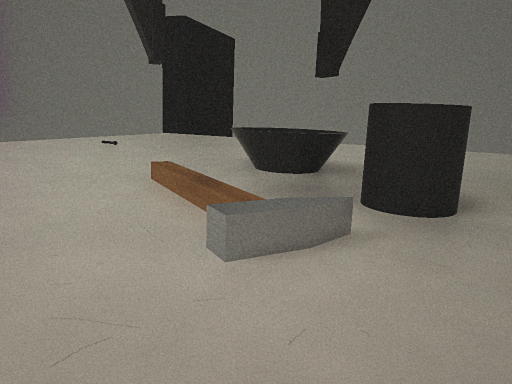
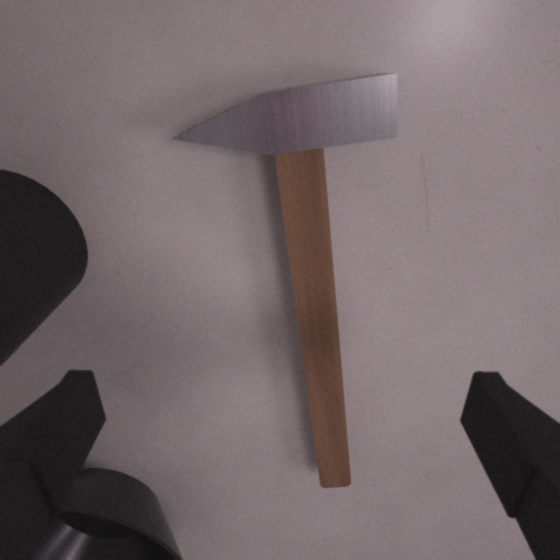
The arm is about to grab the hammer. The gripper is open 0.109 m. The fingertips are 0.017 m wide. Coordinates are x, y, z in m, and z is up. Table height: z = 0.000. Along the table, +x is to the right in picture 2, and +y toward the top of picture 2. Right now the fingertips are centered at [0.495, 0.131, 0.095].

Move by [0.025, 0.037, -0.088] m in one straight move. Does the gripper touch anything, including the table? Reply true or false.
false
